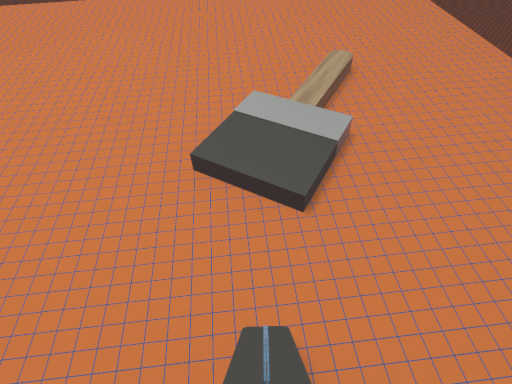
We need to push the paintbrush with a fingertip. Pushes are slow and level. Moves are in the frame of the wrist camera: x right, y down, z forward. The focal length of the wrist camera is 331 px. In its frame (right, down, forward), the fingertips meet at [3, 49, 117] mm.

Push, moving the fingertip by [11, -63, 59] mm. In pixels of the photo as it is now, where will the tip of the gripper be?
[282, 164]

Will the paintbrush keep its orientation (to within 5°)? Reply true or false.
true
